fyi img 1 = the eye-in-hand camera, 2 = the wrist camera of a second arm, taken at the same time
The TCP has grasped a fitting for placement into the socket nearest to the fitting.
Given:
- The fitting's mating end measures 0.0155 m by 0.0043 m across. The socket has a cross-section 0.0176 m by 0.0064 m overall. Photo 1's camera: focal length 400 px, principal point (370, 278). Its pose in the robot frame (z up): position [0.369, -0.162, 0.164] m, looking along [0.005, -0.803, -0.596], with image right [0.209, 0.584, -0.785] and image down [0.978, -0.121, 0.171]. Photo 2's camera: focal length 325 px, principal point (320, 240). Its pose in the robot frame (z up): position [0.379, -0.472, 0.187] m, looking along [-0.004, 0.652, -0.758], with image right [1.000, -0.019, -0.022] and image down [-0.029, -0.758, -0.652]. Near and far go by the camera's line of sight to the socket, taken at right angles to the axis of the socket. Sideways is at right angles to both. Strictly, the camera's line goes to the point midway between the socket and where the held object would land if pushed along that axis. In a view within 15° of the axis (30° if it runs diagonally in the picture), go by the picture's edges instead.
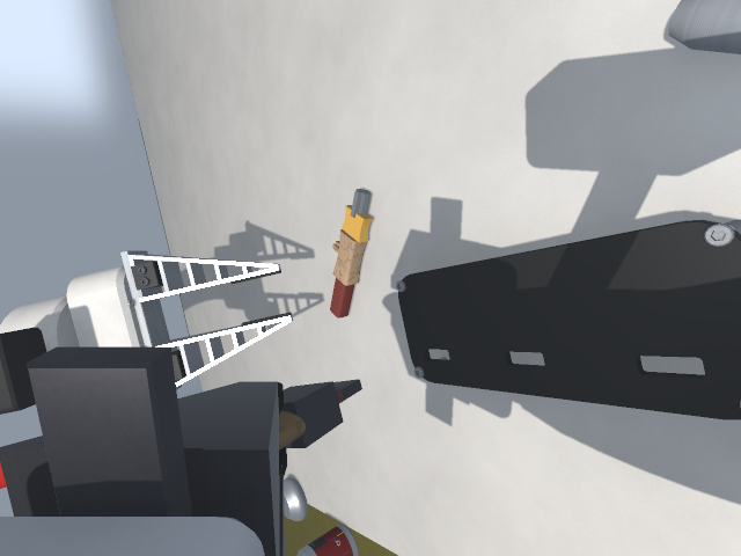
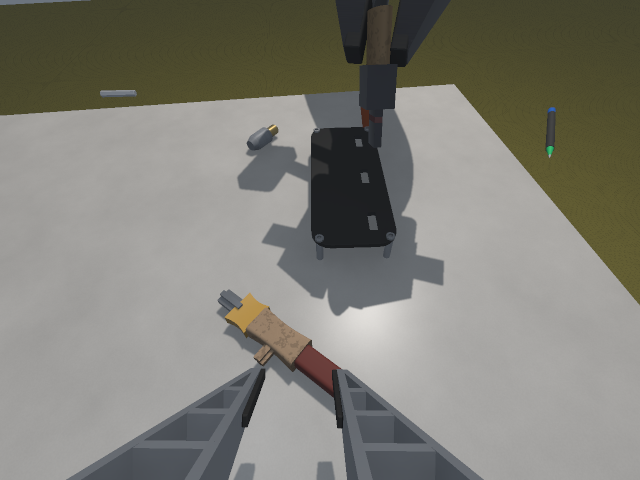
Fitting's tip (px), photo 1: (346, 385)
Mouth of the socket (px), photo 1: (436, 355)
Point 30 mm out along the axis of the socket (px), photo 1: (392, 373)
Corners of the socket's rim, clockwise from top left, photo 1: (423, 348), (447, 349), (450, 362), (425, 360)
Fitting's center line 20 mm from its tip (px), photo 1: (316, 403)
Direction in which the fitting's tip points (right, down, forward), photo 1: [0.52, -0.10, 0.85]
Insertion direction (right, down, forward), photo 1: [0.78, -0.17, 0.60]
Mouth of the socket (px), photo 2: (372, 220)
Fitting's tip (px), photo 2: (374, 144)
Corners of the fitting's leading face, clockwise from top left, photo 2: (368, 142), (375, 142), (380, 147), (373, 147)
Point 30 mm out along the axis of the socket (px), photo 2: (377, 188)
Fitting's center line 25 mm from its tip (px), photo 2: (376, 98)
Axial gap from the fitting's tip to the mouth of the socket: 58.5 mm
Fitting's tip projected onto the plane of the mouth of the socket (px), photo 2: (365, 216)
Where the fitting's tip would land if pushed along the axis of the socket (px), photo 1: (441, 347)

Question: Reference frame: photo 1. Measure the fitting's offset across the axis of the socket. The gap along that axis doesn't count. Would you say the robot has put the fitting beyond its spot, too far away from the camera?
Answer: No

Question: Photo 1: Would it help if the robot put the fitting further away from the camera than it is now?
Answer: Yes

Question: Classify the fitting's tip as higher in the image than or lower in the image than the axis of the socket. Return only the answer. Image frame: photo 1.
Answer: Higher

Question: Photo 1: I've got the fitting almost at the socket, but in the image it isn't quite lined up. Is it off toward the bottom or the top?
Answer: top

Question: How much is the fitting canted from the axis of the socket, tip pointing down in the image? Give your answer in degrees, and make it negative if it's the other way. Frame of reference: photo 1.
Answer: -5

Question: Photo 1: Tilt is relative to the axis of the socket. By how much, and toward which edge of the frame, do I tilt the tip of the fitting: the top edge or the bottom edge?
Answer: 5° toward the bottom edge

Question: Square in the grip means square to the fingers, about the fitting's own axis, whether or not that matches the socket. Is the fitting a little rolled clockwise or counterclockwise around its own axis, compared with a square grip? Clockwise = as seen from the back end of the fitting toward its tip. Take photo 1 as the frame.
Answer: Counterclockwise

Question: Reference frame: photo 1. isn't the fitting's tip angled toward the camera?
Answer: no
